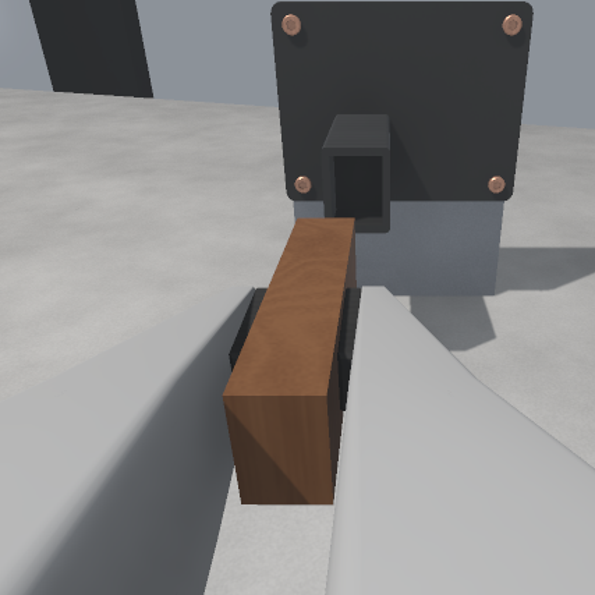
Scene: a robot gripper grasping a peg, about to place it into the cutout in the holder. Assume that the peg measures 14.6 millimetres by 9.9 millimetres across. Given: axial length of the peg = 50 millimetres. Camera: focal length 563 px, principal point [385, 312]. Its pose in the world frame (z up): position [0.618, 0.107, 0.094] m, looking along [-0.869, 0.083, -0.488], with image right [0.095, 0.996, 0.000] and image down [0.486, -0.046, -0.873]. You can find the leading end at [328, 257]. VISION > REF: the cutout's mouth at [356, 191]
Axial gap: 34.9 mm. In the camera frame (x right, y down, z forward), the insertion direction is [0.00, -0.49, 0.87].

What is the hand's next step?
Shift the peg 3 mm right and 2 mm toward the camera. Then guide it straight in.

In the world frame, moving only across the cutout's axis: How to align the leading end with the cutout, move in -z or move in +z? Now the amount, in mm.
+z, 1 mm

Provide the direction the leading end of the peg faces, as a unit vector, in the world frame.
[-0.99, 0.10, 0.00]

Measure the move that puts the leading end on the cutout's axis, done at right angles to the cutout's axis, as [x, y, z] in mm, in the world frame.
[0.3, 3.6, 1.2]

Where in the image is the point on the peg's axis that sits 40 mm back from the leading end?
[295, 393]

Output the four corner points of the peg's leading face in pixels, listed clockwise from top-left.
[297, 218], [354, 218], [356, 293], [303, 293]

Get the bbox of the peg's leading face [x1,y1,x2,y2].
[297, 218, 356, 293]

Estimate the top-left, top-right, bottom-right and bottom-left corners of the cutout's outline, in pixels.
[329, 155], [382, 155], [382, 225], [332, 225]

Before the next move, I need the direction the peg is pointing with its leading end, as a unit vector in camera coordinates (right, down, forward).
[0.01, -0.48, 0.88]

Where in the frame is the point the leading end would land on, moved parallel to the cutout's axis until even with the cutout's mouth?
[341, 197]
